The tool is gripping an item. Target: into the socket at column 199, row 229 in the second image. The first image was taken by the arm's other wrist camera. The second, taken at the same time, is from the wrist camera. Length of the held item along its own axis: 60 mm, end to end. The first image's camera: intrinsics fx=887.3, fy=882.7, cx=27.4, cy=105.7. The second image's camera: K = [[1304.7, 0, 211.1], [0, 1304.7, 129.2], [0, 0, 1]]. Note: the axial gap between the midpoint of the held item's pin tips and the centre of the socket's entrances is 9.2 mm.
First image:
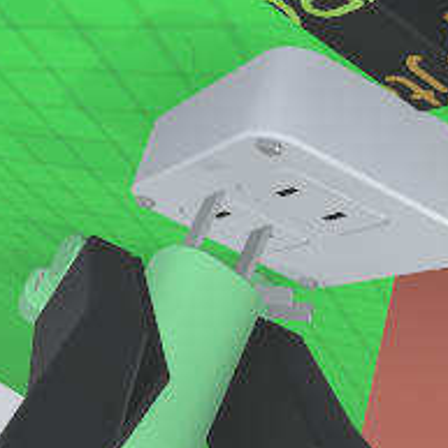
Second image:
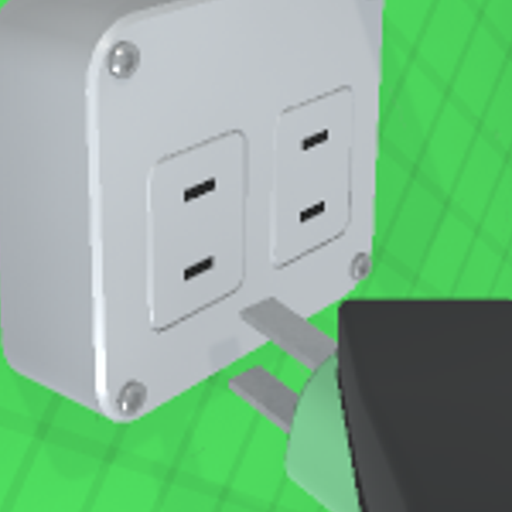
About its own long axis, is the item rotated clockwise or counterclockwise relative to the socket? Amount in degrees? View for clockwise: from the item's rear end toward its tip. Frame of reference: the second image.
0°
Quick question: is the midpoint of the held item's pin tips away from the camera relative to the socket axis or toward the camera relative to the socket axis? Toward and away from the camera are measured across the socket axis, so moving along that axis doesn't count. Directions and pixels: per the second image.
away
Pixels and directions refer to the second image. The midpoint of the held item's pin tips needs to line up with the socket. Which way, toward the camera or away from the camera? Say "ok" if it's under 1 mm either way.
toward
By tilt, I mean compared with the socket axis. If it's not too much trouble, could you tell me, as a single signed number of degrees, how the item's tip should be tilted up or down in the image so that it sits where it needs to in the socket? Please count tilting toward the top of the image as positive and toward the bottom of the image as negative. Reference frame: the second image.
-12°
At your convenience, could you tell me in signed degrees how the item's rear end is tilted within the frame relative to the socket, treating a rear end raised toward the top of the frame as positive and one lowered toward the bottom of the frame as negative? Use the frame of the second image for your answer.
-12°
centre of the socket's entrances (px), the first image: (310, 204)
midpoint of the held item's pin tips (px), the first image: (239, 211)
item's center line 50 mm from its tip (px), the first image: (142, 417)
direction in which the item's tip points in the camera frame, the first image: [0.48, -0.71, 0.51]
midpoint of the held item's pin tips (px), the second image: (248, 340)
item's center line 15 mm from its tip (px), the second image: (321, 395)
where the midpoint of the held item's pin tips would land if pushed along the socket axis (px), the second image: (201, 321)
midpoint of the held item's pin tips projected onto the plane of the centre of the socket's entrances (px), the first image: (250, 174)
